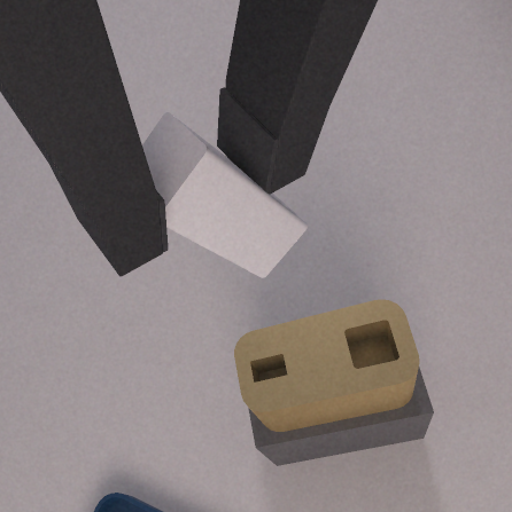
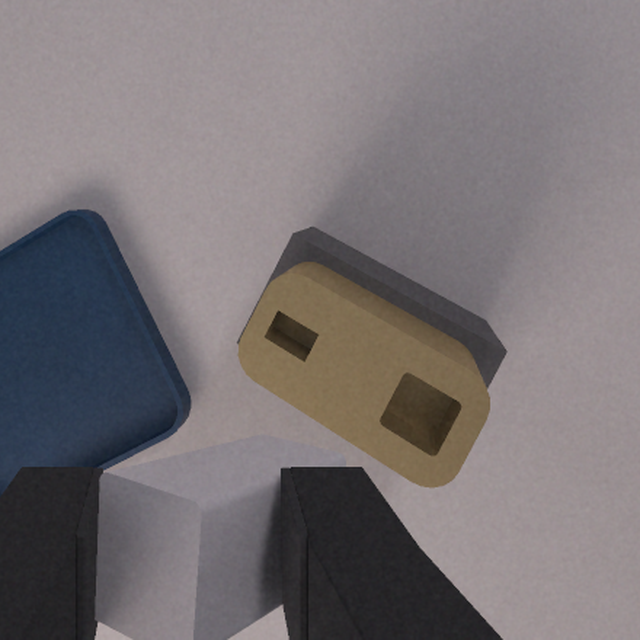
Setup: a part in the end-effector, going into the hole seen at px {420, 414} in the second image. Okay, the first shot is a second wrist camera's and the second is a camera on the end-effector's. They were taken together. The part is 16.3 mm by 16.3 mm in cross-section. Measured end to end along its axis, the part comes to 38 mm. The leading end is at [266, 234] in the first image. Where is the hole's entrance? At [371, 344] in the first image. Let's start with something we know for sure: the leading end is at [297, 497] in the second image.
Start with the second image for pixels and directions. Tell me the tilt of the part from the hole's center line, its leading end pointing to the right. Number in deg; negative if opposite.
20

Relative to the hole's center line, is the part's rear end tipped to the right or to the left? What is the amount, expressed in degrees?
left, 20°

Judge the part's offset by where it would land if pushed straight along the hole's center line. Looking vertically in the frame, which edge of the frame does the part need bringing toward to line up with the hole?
The bottom edge

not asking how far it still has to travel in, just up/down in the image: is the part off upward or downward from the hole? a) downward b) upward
b

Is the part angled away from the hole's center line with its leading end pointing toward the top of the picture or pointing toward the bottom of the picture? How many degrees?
down, 8°

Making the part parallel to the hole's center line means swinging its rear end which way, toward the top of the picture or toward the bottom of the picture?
down

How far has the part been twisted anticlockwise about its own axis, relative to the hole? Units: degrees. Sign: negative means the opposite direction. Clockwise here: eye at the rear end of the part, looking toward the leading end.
27

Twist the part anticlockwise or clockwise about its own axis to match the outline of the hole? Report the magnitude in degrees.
clockwise, 27°
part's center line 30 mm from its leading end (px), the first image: [186, 182]
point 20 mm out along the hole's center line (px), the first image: [370, 324]
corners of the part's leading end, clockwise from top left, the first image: [269, 190], [309, 225], [263, 280], [227, 242]
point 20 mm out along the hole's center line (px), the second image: [422, 438]
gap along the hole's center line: 91 mm
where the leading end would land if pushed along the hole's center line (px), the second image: [343, 364]
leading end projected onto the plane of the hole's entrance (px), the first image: [309, 356]

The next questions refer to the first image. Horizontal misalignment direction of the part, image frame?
left

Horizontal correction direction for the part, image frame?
right

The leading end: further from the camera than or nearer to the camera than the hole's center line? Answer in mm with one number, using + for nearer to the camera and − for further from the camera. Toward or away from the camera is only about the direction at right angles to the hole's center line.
1
